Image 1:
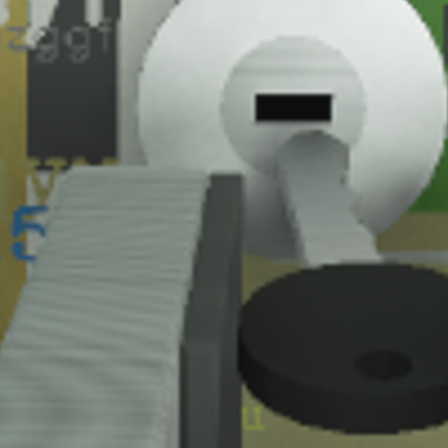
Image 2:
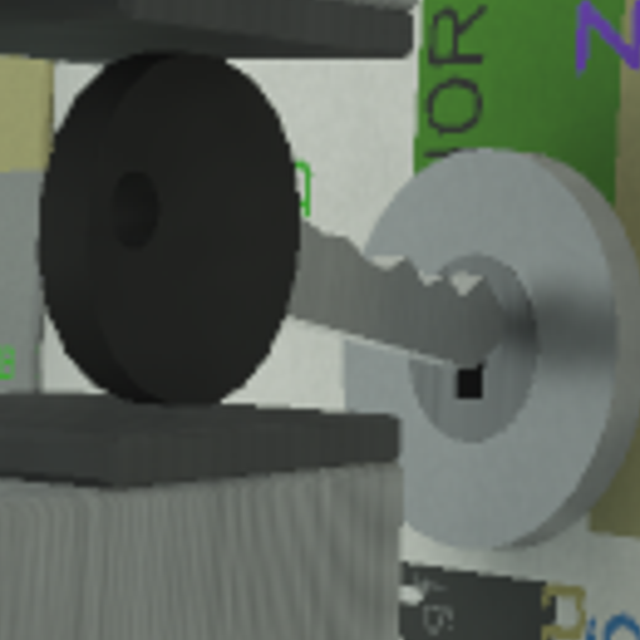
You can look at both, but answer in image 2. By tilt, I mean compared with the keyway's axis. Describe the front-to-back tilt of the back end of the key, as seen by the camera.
Leaning toward the camera

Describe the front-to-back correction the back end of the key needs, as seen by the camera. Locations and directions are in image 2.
Leaning away from the camera

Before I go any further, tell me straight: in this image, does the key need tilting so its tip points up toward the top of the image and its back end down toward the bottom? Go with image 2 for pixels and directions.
Yes

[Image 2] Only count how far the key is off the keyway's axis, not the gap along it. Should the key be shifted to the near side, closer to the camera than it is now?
No

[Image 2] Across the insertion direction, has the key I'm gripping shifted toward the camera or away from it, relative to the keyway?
It has shifted toward the camera.

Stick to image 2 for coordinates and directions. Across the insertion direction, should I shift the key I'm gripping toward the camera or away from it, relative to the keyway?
I should shift it away from the camera.

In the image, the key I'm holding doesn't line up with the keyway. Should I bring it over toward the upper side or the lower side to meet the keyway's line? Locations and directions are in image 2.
lower

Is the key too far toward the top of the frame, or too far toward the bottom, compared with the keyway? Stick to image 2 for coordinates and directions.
Too far toward the top

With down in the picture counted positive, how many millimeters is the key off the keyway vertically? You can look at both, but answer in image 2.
-1 mm
